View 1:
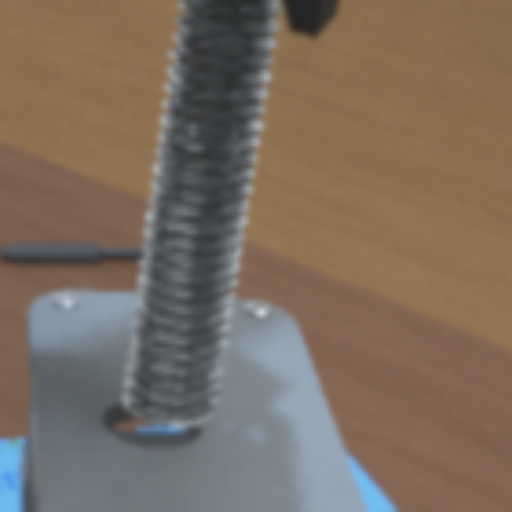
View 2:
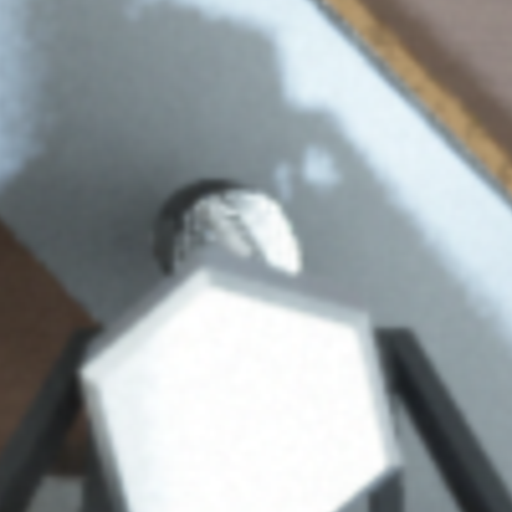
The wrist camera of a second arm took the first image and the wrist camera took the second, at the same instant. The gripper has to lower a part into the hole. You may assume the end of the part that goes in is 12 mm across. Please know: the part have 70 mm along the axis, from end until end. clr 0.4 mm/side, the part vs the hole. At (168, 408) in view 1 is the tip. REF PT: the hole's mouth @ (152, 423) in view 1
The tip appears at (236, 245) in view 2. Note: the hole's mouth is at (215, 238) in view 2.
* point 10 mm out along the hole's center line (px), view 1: (160, 352)
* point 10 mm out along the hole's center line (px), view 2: (213, 260)
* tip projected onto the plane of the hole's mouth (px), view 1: (165, 429)
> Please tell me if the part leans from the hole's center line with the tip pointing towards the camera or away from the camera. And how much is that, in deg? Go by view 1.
towards, 2 deg
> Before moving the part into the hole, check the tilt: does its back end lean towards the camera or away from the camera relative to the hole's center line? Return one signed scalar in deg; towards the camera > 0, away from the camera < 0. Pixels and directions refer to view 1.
-2
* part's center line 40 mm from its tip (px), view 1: (215, 100)
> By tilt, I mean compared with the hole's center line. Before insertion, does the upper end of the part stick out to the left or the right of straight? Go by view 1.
right
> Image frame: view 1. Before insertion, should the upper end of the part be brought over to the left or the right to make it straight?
left
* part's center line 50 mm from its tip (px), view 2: (239, 357)
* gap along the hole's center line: 3 mm
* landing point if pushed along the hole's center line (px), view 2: (236, 239)
